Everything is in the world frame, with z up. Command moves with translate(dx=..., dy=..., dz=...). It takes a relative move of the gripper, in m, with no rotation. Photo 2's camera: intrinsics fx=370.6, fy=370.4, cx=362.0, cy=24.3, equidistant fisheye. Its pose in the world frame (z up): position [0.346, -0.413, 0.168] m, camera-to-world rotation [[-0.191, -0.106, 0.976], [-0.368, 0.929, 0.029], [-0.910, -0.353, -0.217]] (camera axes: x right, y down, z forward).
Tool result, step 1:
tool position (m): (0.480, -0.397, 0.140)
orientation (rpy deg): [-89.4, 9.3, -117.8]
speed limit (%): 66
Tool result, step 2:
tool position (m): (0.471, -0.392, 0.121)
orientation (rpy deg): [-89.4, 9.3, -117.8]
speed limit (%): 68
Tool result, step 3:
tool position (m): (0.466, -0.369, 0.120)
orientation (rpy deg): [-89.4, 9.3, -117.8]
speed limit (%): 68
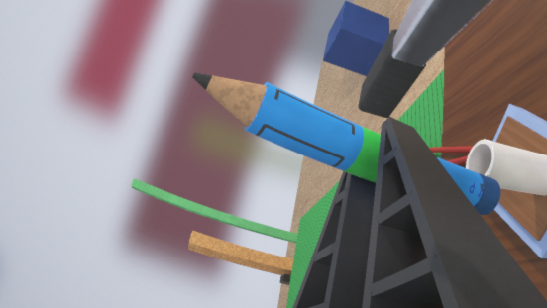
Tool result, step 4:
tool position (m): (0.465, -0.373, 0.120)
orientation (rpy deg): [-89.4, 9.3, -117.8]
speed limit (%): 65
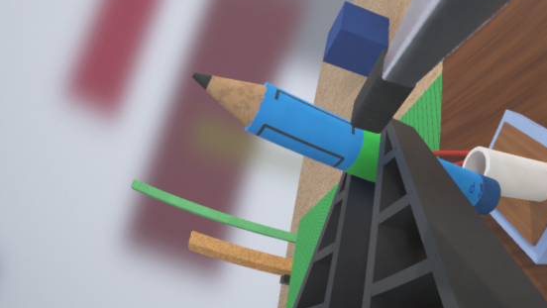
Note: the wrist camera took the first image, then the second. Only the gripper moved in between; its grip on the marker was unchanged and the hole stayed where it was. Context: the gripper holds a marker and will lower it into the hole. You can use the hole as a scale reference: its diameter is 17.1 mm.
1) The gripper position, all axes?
(0.465, -0.373, 0.120)
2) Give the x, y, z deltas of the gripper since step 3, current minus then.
(-0.001, -0.004, 0.000)
